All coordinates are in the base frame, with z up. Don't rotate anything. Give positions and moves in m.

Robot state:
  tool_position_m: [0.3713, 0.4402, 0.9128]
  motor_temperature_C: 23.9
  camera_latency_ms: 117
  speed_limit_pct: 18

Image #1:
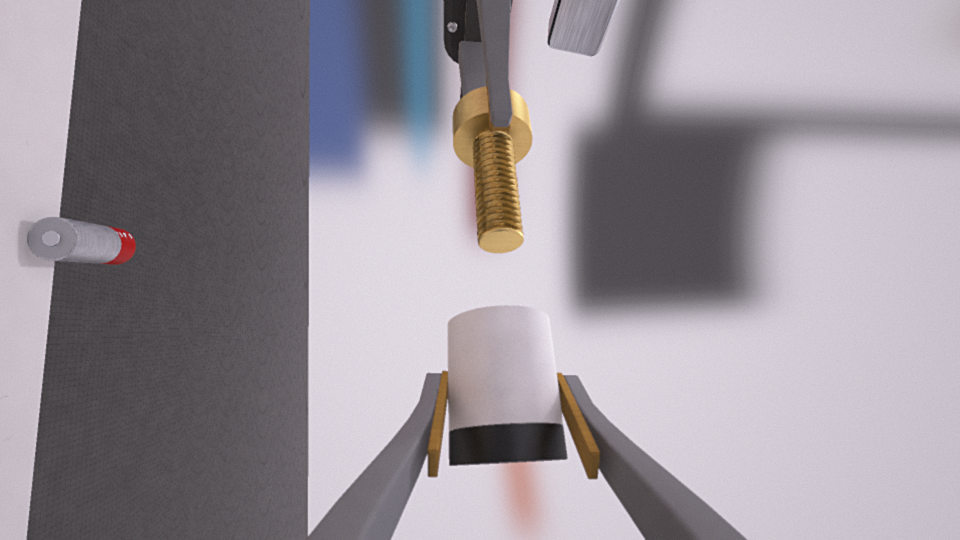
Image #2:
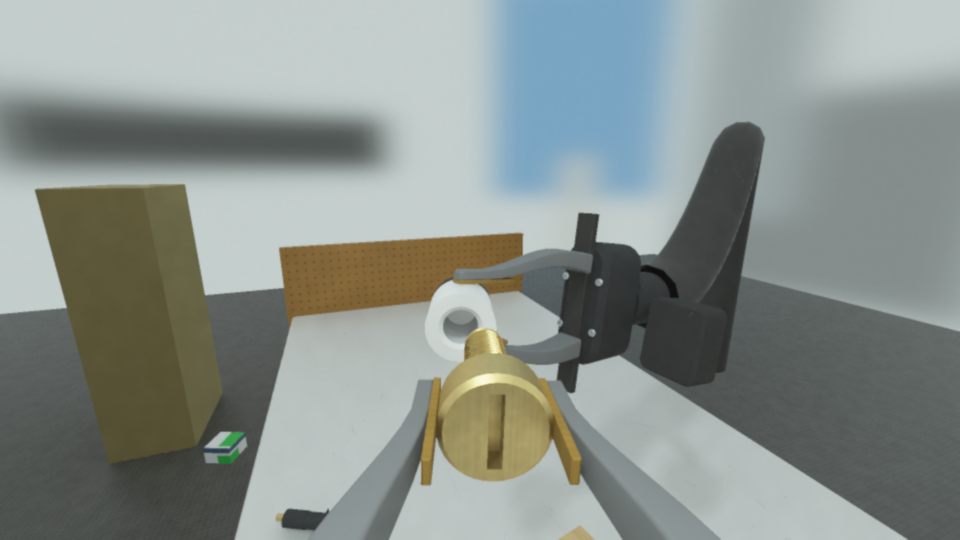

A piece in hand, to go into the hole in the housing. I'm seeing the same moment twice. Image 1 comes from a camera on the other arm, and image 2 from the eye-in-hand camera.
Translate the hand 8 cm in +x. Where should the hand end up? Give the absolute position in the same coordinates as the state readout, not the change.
[0.4513, 0.4402, 0.9128]
